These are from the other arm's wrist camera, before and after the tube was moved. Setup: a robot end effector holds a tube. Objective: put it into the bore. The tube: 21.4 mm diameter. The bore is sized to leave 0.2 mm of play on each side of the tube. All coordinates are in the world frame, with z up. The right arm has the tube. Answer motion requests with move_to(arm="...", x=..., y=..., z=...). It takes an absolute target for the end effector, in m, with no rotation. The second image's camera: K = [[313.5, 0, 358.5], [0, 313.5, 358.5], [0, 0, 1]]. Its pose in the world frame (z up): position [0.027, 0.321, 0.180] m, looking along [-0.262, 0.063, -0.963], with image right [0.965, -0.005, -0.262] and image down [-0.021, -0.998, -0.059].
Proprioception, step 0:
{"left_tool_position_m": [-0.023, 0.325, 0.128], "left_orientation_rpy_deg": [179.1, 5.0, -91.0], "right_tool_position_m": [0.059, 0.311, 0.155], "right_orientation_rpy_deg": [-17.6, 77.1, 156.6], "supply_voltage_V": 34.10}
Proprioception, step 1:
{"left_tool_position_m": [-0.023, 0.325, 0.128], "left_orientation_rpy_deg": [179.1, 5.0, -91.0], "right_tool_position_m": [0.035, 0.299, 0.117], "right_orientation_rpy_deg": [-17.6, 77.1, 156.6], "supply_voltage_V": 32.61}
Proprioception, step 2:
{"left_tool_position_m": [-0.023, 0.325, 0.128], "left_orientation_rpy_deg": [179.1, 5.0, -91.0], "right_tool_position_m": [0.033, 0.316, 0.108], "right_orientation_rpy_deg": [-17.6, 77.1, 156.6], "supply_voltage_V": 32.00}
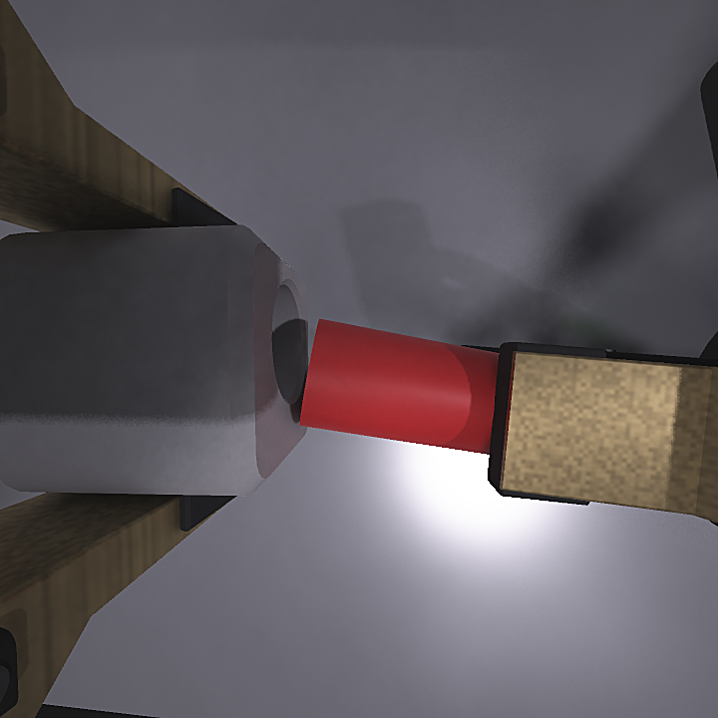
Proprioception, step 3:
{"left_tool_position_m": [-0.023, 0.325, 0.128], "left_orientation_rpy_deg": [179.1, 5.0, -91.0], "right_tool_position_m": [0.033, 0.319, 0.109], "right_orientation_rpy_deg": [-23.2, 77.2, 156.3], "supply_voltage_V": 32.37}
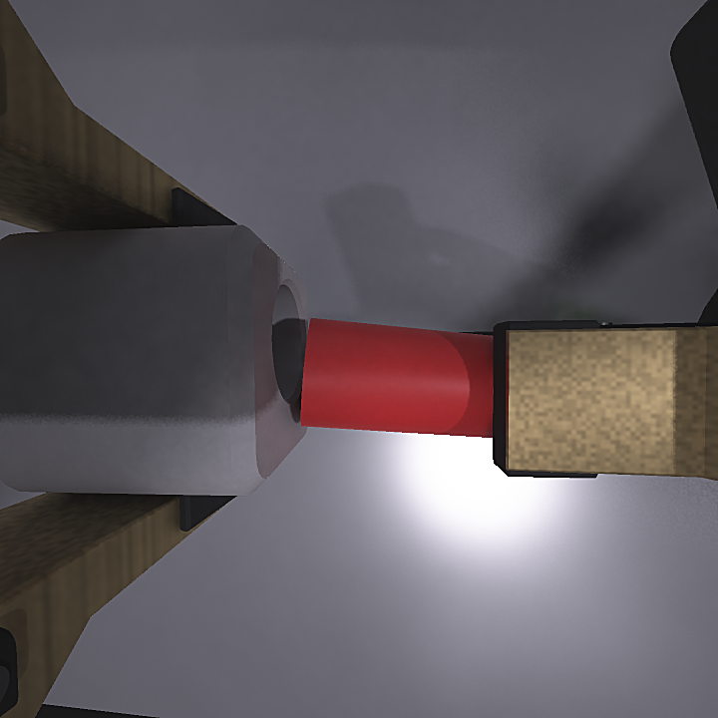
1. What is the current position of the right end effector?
[0.033, 0.319, 0.109]
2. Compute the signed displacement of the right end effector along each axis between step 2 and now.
[0.000, 0.003, 0.001]
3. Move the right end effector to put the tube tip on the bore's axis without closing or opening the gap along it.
move_to(arm="right", x=0.034, y=0.325, z=0.112)
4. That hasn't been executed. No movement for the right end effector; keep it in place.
move_to(arm="right", x=0.033, y=0.319, z=0.109)
